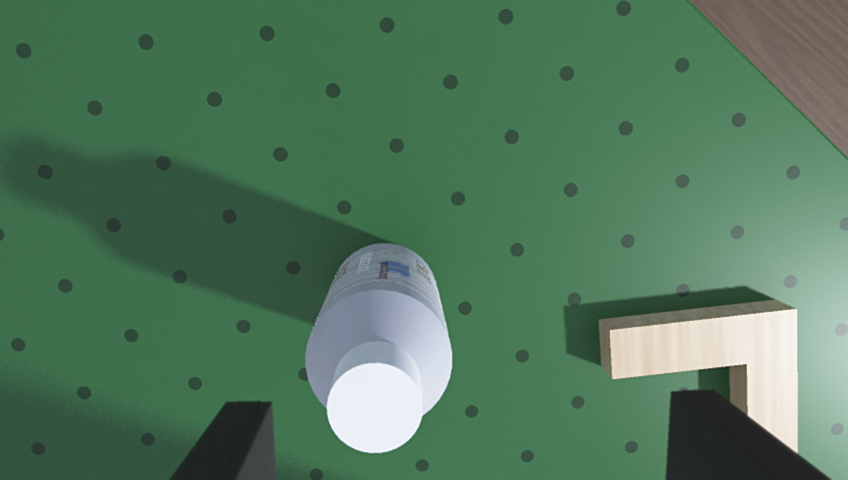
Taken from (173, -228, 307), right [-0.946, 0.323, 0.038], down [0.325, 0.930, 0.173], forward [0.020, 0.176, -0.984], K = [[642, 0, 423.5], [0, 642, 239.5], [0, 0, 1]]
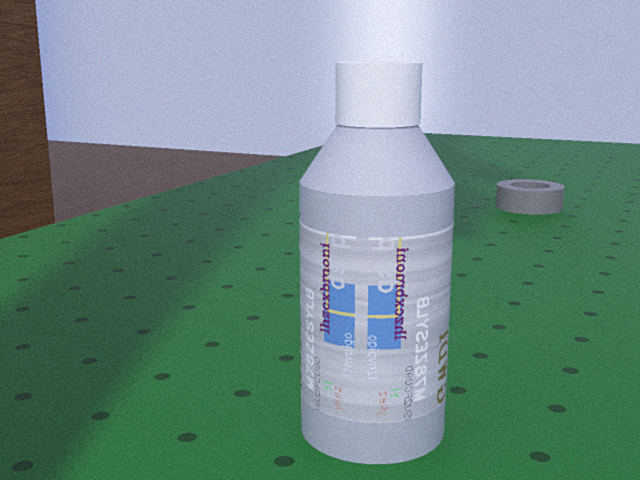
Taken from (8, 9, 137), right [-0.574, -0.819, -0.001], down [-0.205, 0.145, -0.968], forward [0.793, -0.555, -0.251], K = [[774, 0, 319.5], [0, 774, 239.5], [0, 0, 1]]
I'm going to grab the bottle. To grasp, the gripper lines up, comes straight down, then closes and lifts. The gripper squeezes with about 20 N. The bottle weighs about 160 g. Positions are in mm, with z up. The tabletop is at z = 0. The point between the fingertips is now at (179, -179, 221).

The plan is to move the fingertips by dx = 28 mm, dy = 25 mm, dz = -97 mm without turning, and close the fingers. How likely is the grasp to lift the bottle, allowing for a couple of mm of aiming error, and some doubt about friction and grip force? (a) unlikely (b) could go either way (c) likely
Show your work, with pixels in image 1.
Open fingertips: (279, 399) and (468, 394)
Their height above the table: 124 mm
Way in: clear.
The fingers overlap it by 6 mm from their tips.
Width at the pads: 27 mm
Once gripped, the pads press on it head-on.
Weight: about 160 g
Center of mass: (381, 329), 2 mm horizontally from the middle of where it's gripped
The pads can hold that.
Answer: c
